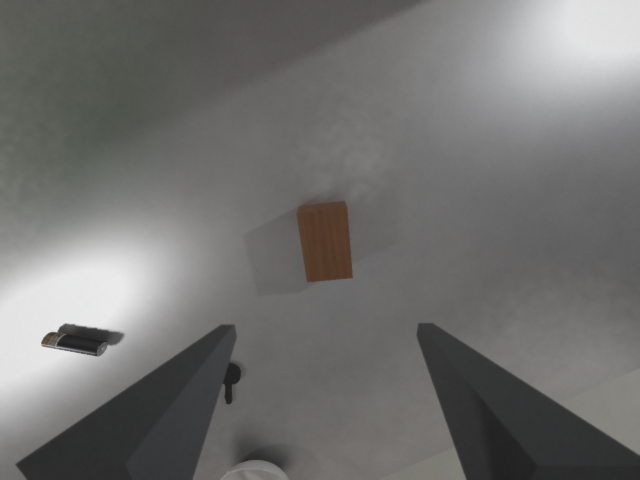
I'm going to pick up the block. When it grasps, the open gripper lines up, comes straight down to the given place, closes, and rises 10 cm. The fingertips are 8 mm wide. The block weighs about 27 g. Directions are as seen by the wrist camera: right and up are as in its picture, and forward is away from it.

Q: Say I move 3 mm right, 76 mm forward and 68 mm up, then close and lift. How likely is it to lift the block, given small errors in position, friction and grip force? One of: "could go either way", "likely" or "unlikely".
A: unlikely

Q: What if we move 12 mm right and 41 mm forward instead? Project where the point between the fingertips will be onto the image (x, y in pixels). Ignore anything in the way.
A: [344, 304]

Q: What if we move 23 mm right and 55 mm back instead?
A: [447, 429]

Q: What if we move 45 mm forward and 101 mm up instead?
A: [324, 135]

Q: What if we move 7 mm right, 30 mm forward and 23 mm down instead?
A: [337, 352]

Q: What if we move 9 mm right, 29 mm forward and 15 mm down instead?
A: [341, 338]

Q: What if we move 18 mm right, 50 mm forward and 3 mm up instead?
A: [352, 295]

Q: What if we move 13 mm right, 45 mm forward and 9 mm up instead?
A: [346, 287]

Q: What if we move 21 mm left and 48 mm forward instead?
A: [289, 301]
